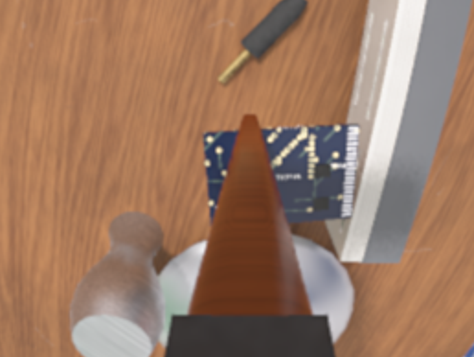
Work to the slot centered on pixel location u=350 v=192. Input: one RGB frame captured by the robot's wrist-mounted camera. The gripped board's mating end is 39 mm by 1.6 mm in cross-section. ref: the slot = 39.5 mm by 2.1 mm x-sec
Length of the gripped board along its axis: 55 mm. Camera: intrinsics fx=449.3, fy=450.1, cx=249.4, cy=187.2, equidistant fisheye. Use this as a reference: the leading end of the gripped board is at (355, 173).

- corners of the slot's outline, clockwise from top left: (359, 148), (361, 150), (341, 233), (339, 230)
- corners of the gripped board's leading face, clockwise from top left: (358, 124), (359, 125), (351, 217), (350, 215)
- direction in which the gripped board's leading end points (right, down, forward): [1.00, -0.07, 0.06]
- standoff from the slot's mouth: 4.9 mm
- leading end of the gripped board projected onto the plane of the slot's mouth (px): (367, 174)
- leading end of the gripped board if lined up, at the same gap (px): (339, 191)

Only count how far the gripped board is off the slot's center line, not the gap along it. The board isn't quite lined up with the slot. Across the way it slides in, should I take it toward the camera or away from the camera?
away

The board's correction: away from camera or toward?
Away from the camera.

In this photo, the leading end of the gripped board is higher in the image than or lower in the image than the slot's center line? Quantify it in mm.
higher, 7.8 mm

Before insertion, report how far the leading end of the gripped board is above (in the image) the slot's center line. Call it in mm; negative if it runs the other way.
+7.8

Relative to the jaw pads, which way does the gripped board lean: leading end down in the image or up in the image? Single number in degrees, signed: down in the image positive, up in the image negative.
-2

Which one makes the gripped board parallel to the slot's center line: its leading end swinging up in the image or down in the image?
down

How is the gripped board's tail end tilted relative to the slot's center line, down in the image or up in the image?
down

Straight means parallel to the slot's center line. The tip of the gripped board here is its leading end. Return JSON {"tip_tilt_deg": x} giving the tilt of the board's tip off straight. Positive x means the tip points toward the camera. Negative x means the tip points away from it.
{"tip_tilt_deg": 3}

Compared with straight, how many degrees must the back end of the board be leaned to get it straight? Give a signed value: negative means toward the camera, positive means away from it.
-3°
